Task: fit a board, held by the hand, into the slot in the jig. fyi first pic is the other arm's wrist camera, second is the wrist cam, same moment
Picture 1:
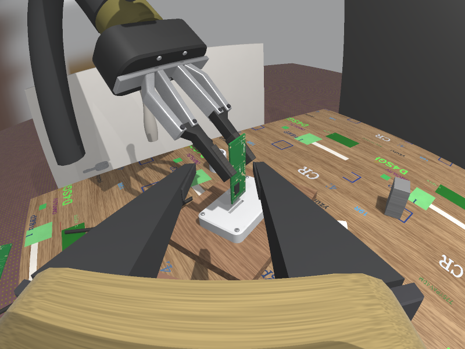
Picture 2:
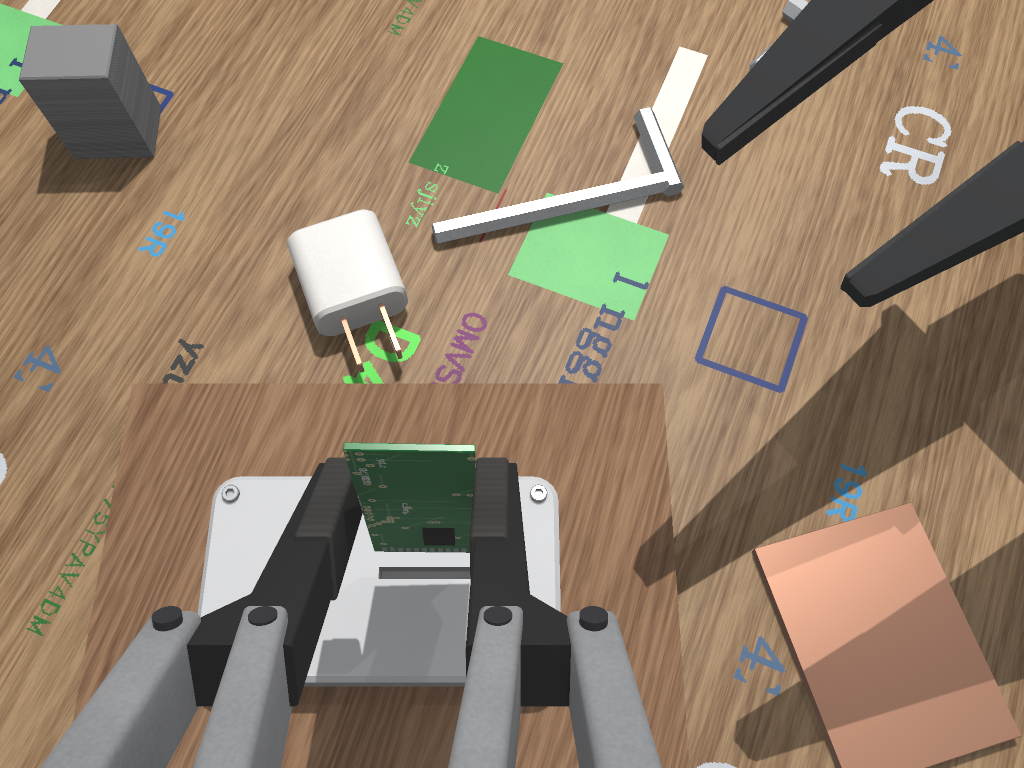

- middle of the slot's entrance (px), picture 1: x=236, y=206
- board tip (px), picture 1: x=238, y=197
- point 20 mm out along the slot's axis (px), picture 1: x=235, y=191
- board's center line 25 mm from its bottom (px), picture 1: x=238, y=178
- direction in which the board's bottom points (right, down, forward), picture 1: [0.04, 0.81, 0.58]
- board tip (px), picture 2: x=423, y=549
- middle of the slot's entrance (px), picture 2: x=427, y=572
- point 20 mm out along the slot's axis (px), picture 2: x=420, y=556
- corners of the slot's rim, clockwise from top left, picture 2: x=379, y=567, x=476, y=567, x=476, y=578, x=378, y=578
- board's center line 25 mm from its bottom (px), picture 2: x=419, y=519
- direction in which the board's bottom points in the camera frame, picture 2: [-0.05, 0.44, 0.90]
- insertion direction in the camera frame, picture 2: [0.00, 0.39, 0.92]
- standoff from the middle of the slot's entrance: 13.4 mm
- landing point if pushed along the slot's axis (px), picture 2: x=427, y=560
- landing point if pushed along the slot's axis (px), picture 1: x=238, y=207

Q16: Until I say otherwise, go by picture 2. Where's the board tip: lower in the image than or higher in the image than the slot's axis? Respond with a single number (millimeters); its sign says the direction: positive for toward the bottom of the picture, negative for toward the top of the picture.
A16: -3.3

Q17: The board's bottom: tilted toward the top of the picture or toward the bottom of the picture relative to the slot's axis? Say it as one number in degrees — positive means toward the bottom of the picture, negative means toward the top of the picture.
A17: 3

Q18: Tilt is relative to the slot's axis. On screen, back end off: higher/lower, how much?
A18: Higher, 3°

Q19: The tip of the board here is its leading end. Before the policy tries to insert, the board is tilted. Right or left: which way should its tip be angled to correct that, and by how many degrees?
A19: Right, 3 degrees

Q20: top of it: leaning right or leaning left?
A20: right

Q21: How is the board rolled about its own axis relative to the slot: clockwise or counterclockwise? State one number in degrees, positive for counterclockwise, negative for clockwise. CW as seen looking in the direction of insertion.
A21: 0

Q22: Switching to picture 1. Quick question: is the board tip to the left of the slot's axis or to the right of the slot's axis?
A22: right

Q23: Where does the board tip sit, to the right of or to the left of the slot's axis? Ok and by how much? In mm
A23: 2.7 mm right
